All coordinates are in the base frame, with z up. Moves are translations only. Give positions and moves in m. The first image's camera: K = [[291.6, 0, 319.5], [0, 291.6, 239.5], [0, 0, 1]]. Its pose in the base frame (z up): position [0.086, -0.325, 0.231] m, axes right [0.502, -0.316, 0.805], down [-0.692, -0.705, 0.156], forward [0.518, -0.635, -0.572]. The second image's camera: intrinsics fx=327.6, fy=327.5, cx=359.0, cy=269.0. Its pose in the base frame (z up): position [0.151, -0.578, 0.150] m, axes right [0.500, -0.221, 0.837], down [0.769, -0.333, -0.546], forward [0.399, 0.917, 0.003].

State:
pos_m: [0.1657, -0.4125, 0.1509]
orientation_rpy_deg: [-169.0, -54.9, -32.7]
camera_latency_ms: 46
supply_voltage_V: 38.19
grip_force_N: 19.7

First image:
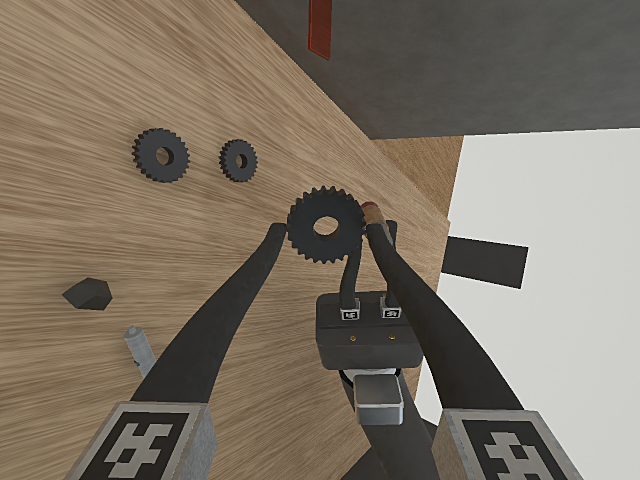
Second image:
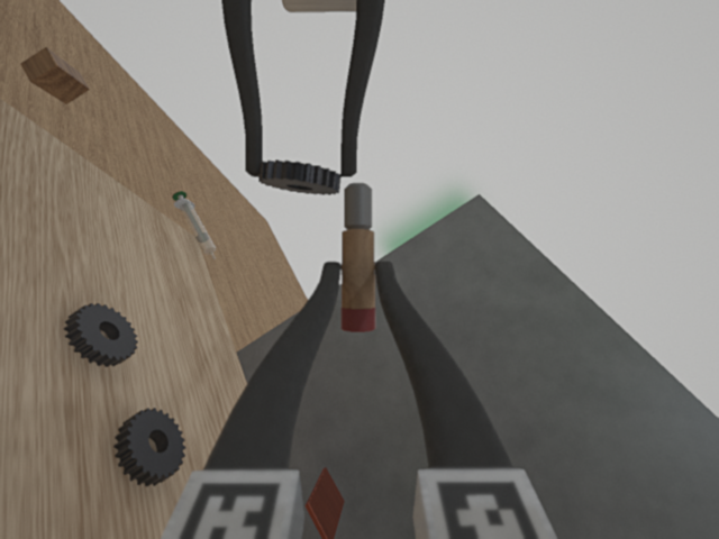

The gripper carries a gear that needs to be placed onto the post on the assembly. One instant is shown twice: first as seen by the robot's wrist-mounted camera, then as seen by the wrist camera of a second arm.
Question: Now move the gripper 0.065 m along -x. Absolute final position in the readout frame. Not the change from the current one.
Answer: [0.1007, -0.4125, 0.1509]
